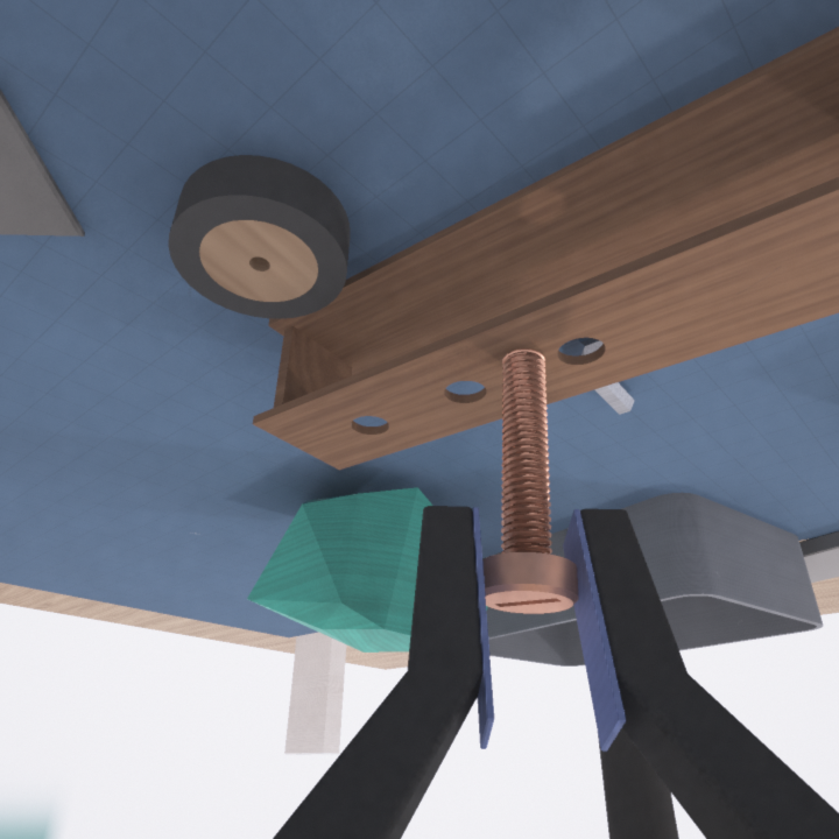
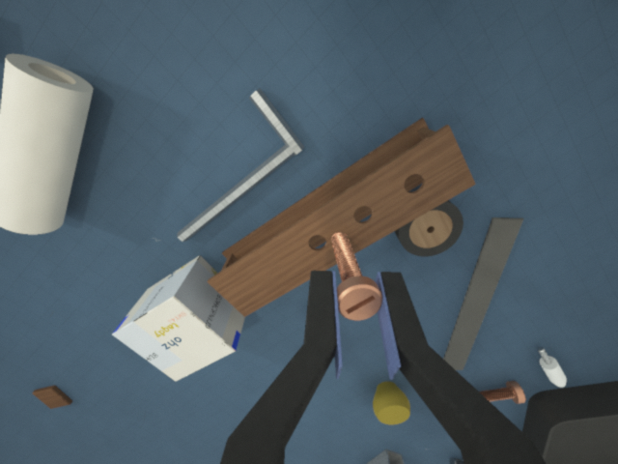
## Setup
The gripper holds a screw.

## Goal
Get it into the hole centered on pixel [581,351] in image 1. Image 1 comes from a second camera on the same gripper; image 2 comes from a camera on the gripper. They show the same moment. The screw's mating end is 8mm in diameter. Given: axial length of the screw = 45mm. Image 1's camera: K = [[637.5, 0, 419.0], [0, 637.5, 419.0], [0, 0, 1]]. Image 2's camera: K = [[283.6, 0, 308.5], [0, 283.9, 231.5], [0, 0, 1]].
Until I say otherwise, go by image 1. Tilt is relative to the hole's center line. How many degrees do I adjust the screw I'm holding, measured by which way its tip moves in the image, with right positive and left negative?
-3°

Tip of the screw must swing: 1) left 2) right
1

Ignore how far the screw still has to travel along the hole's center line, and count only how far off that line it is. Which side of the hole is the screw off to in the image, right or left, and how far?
Left, 10 mm
